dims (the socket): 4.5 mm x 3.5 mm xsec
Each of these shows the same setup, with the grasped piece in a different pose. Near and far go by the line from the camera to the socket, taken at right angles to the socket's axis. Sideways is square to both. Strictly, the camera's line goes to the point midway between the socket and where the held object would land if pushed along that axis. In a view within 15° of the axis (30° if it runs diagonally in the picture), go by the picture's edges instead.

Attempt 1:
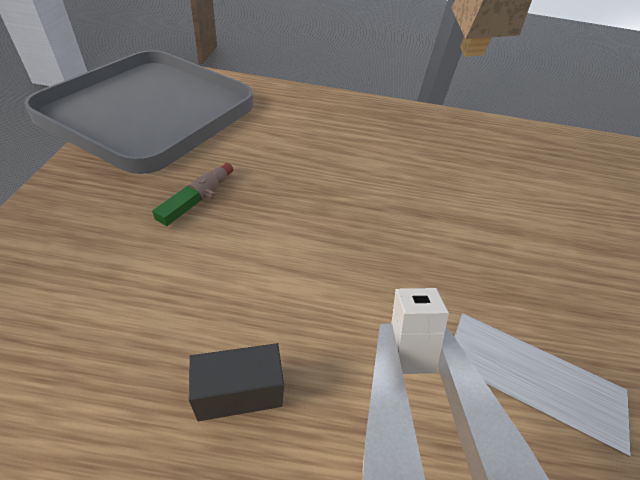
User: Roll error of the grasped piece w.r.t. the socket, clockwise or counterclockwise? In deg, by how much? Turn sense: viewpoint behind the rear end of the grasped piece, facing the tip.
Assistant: 7° counterclockwise
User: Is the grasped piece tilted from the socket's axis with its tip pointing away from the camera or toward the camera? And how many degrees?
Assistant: 33° away
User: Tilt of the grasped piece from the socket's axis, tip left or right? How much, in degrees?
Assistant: 12° left
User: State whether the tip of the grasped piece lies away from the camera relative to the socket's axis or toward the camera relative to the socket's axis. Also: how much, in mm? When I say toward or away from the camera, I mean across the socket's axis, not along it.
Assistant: 0.8 mm toward
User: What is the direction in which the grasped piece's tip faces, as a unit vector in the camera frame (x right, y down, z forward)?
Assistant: [-0.03, 0.44, 0.90]
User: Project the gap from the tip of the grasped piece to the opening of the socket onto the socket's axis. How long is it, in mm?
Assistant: 62.3 mm

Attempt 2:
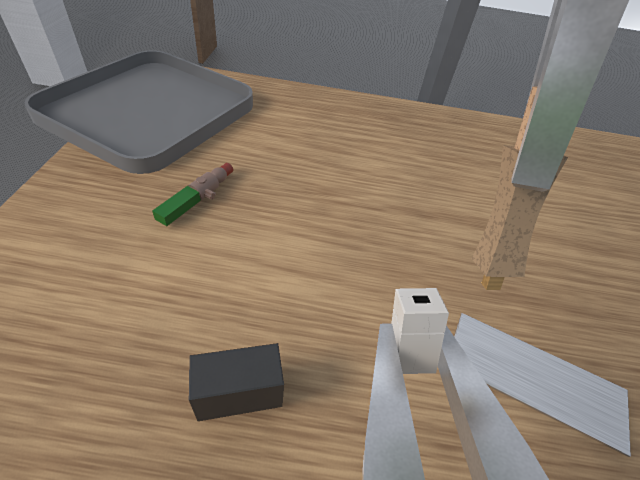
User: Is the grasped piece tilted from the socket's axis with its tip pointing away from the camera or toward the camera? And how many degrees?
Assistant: 2° toward
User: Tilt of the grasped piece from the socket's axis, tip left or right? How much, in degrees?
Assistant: 2° left
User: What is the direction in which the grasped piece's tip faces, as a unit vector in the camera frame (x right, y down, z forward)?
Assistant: [-0.05, 0.88, 0.47]
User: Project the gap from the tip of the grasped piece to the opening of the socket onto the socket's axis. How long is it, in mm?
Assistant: 5.5 mm

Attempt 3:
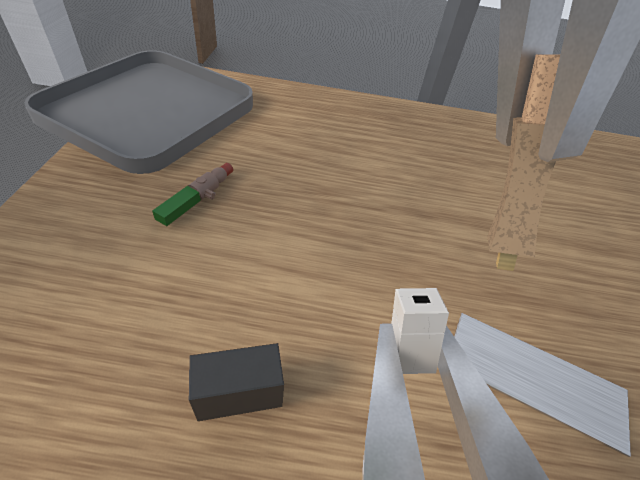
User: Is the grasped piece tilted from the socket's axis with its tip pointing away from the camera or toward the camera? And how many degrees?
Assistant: 2° toward
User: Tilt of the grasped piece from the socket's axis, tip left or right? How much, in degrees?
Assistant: 1° right
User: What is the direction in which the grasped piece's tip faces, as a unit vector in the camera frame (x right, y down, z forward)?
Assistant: [0.00, 0.89, 0.45]
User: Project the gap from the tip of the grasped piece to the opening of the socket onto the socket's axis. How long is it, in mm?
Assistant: 11.7 mm

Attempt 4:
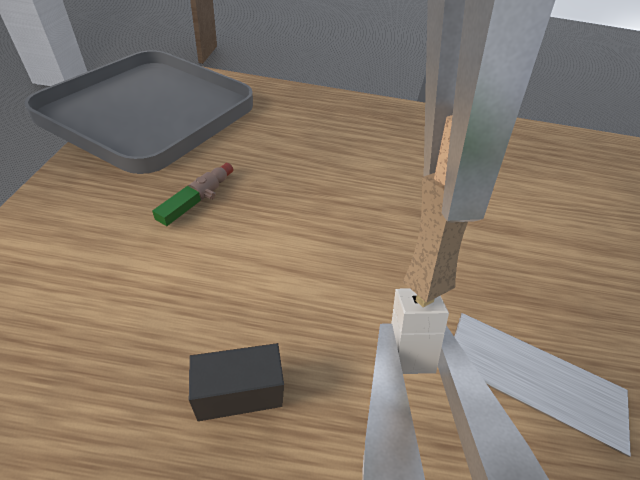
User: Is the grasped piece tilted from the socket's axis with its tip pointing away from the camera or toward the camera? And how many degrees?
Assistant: 7° away
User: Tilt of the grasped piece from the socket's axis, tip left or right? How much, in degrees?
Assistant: 3° left
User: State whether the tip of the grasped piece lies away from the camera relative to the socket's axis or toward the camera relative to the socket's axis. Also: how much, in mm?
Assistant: 2.8 mm toward
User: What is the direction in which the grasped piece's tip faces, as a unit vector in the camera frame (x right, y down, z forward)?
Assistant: [-0.01, 0.80, 0.60]
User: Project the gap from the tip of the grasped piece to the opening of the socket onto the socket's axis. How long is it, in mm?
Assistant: 1.6 mm

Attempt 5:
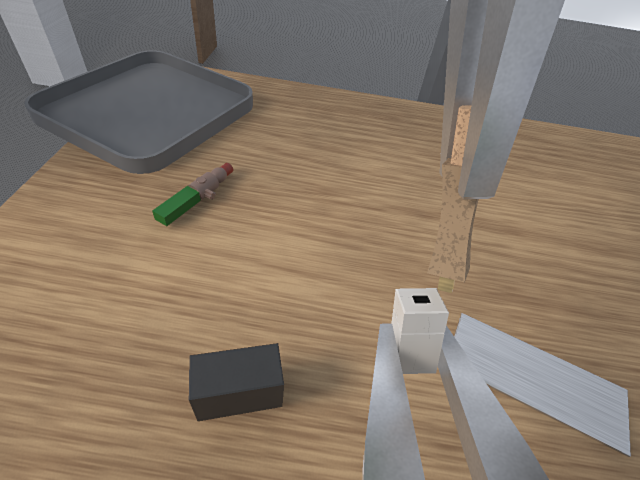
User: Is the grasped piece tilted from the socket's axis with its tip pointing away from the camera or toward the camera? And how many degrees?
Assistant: 3° toward
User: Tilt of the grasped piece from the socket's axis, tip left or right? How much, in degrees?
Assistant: 1° right
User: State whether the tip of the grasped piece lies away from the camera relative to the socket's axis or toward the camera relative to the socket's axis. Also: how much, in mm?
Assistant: 6.9 mm away
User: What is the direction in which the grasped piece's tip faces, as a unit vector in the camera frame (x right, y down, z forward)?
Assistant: [0.00, 0.90, 0.44]
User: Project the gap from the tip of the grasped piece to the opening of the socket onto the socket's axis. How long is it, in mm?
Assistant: 0.3 mm

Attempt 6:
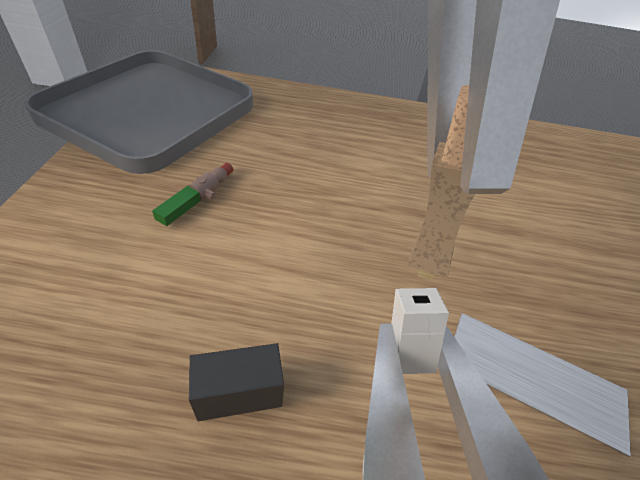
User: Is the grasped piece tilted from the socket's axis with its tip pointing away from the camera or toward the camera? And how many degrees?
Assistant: 16° away
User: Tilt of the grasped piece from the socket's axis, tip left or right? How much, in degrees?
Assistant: 5° left
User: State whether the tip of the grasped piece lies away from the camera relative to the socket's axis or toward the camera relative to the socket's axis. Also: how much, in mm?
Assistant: 0.2 mm toward
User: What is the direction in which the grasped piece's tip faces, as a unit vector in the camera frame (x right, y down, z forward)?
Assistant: [0.01, 0.69, 0.72]
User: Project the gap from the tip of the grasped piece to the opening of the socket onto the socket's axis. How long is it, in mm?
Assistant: 8.5 mm

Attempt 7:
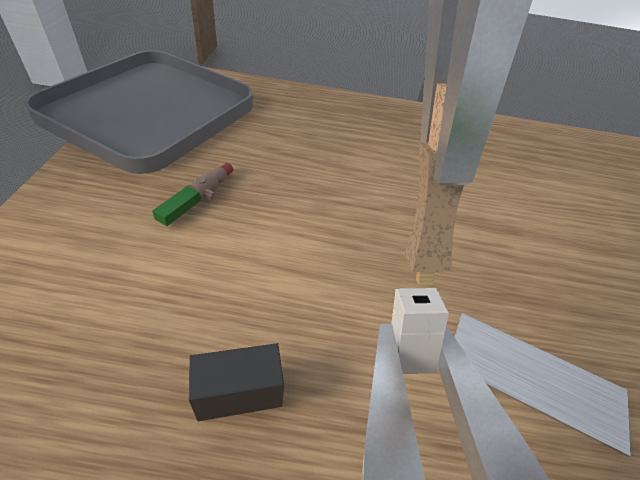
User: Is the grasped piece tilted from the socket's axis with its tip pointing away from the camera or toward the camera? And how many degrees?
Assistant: 0°
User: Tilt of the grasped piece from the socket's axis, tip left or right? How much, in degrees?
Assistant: 0°
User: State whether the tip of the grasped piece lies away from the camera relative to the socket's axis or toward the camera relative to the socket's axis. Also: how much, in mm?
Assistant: 0.0 mm
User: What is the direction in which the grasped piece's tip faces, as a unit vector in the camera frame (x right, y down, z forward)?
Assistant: [0.00, 0.87, 0.49]
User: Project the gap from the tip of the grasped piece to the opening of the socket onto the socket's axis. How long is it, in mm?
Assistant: 6.0 mm

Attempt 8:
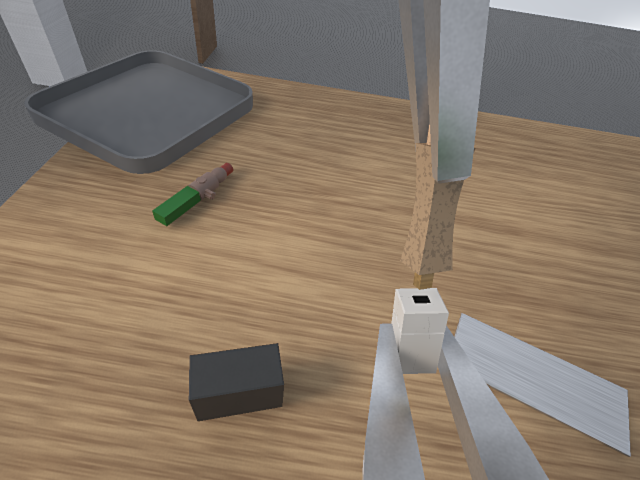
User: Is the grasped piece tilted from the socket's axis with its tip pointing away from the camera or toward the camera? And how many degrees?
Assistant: 8° toward
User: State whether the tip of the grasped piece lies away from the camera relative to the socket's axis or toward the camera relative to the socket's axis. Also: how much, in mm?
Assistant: 2.2 mm toward
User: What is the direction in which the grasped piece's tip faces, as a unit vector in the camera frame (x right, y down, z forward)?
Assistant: [-0.05, 0.93, 0.36]
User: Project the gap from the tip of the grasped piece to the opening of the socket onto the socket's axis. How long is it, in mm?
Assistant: 5.9 mm
